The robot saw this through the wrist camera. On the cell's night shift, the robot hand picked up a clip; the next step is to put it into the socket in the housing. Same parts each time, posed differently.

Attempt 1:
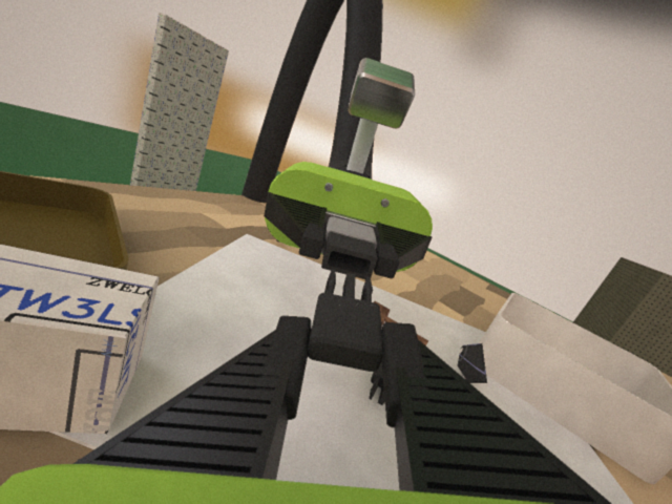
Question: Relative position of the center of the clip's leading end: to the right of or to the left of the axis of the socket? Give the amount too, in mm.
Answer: 0.1 mm left

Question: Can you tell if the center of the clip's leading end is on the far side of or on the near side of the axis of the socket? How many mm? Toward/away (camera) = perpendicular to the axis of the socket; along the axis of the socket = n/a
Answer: 0.1 mm to the near side

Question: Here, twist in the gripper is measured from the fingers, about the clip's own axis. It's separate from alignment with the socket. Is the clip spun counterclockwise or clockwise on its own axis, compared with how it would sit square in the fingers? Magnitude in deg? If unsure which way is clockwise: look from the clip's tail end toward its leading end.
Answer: 10° clockwise

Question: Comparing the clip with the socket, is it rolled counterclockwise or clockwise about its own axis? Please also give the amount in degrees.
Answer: 3° counterclockwise

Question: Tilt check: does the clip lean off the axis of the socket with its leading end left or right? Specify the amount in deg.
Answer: 2° right
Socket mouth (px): (349, 263)
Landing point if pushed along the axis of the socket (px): (348, 262)
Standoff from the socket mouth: 16.7 mm

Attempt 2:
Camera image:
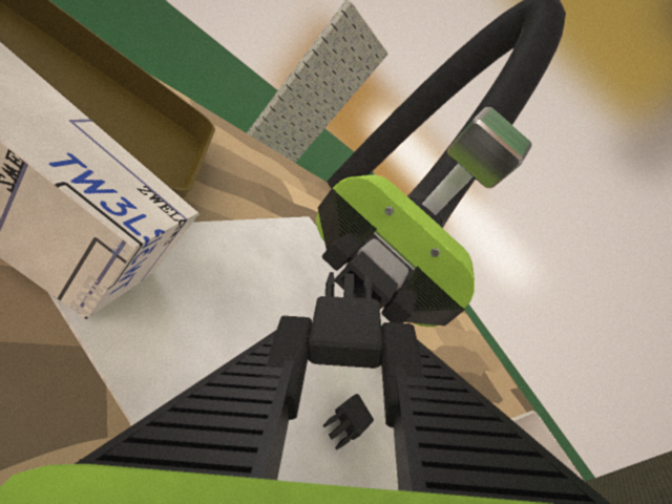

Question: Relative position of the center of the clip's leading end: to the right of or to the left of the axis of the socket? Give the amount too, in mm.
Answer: 2.6 mm left

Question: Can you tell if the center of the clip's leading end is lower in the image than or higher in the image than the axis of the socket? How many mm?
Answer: 6.7 mm higher

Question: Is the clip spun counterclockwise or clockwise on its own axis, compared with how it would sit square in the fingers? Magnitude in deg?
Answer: 0°

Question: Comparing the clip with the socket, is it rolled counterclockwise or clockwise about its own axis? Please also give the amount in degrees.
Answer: 35° counterclockwise

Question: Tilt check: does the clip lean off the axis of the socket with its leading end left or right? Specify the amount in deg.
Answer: 16° left
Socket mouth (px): (361, 289)
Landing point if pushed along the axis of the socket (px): (355, 273)
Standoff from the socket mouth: 8.0 mm

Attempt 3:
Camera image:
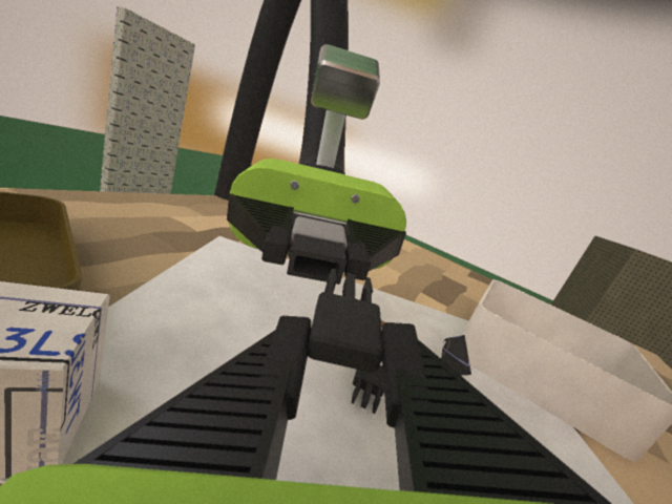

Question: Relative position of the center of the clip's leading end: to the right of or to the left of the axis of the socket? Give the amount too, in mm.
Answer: 12.6 mm right

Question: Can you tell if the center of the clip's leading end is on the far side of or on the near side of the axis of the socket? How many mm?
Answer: 2.7 mm to the far side

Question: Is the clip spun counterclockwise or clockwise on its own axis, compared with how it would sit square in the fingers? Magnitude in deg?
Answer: 12° clockwise

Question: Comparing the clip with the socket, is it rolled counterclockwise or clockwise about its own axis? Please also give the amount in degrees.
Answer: 1° clockwise

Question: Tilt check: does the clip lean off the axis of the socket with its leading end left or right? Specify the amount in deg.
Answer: 6° right
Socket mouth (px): (316, 267)
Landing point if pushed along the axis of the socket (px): (347, 271)
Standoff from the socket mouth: 7.4 mm

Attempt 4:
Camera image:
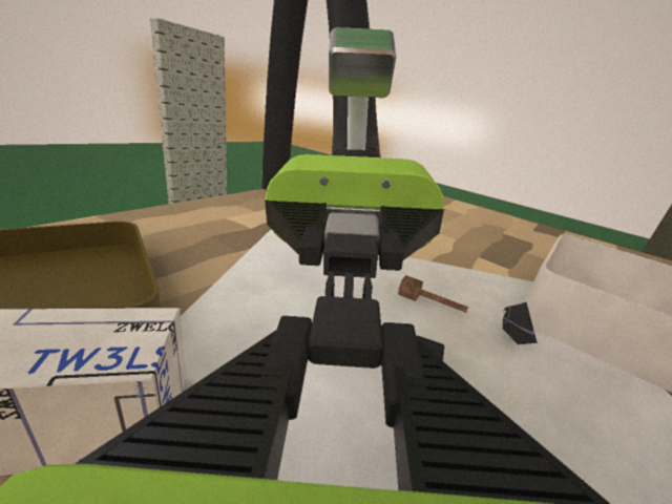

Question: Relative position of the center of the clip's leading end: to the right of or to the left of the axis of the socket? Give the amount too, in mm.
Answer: 0.0 mm

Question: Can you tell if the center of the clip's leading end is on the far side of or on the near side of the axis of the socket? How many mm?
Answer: 0.0 mm

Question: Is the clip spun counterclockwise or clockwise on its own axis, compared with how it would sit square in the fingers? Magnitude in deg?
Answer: 0°

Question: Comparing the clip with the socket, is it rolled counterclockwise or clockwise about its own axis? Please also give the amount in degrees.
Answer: 0°

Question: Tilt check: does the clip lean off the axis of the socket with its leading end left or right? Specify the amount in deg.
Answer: 0°
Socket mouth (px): (350, 265)
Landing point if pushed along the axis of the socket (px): (350, 265)
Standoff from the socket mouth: 11.4 mm

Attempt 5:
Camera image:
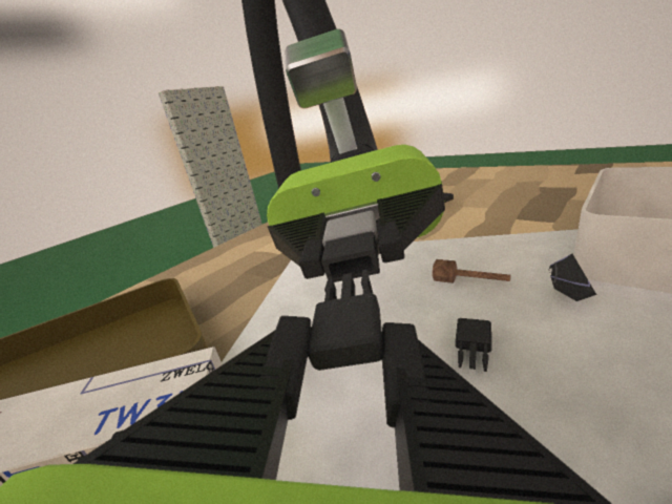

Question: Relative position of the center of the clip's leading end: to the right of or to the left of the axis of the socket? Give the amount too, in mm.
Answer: 0.4 mm left

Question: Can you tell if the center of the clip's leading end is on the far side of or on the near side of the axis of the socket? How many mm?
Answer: 0.3 mm to the near side

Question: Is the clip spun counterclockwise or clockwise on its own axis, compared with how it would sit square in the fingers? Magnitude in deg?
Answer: 17° counterclockwise

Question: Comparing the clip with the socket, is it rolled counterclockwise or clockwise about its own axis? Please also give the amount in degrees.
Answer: 0°

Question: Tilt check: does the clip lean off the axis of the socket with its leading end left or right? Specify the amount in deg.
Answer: 0°
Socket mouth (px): (350, 267)
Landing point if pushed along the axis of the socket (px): (350, 266)
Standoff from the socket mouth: 10.2 mm

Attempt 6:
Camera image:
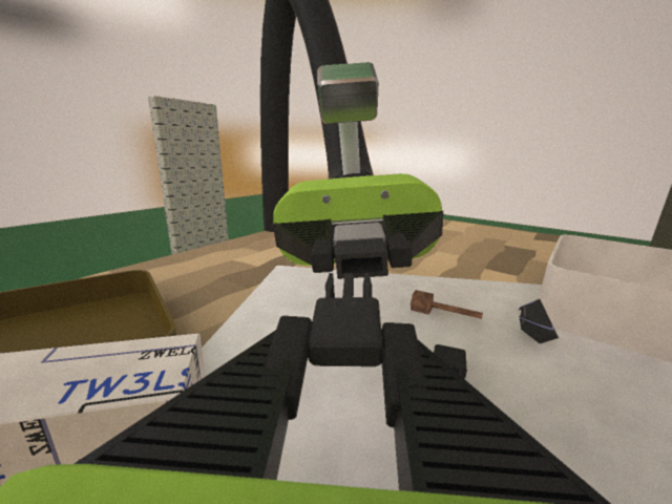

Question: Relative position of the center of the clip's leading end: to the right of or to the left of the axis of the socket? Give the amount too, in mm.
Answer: 5.6 mm left

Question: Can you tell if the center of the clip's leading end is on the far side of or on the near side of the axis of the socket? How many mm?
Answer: 1.3 mm to the near side

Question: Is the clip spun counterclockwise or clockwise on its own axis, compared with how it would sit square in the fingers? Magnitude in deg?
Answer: 5° counterclockwise

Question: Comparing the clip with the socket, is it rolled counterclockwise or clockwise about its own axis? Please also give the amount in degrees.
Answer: 2° clockwise

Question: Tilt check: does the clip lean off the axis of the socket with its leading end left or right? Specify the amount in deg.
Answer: 3° right
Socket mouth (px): (362, 265)
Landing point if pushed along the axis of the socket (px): (348, 263)
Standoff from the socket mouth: 16.0 mm

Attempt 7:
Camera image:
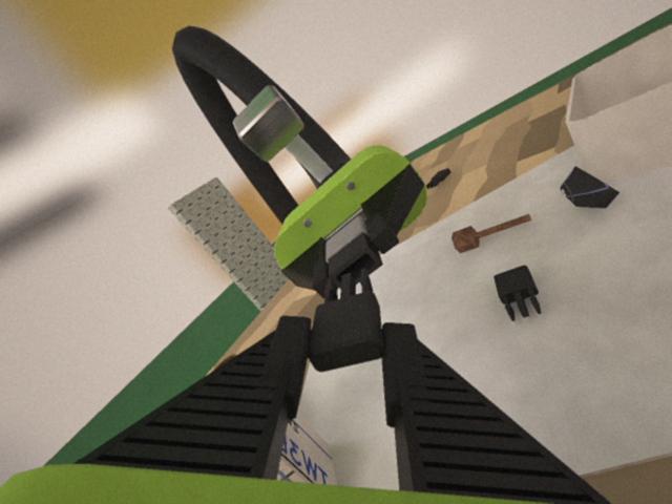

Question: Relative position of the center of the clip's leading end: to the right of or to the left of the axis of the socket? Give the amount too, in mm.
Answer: 3.1 mm left

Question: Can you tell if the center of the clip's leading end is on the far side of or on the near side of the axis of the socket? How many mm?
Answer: 5.0 mm to the near side

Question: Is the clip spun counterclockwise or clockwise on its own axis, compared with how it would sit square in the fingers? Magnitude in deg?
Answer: 23° counterclockwise

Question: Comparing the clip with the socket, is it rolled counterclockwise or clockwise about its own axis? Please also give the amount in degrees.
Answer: 19° clockwise

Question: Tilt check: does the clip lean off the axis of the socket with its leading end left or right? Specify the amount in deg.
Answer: 5° right
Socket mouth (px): (355, 270)
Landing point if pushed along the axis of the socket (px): (347, 261)
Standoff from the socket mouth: 17.2 mm

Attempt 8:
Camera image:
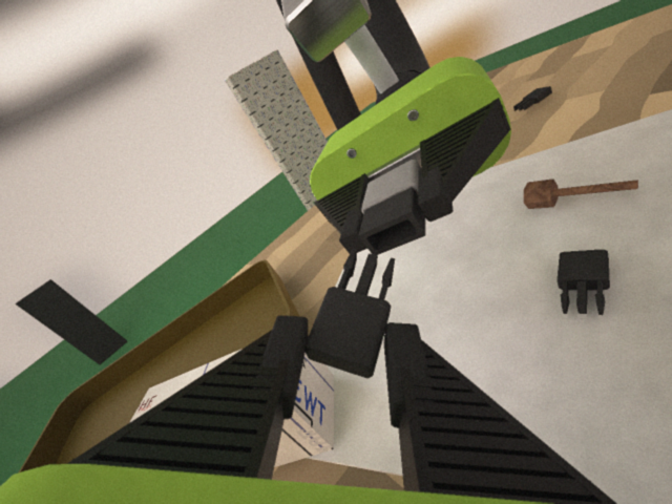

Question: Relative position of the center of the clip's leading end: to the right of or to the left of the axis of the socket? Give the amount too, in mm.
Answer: 5.2 mm left

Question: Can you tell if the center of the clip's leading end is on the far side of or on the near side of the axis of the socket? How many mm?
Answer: 3.5 mm to the far side

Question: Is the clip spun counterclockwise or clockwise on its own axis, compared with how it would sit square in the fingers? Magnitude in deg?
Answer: 3° counterclockwise

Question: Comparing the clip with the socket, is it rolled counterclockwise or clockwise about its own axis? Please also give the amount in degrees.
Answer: 36° clockwise

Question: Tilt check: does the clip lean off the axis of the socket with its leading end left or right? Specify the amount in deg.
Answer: 8° right
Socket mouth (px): (391, 235)
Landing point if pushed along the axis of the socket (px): (376, 241)
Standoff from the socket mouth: 10.3 mm
